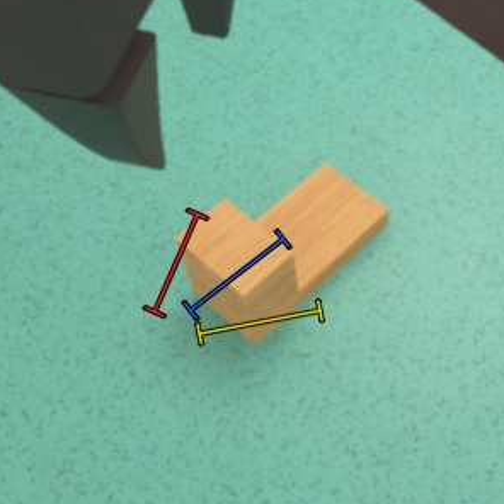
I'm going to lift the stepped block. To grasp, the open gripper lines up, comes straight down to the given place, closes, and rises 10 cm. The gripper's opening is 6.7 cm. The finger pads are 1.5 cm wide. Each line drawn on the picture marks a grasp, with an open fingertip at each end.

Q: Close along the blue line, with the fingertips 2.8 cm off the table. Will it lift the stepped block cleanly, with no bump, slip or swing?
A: Yes
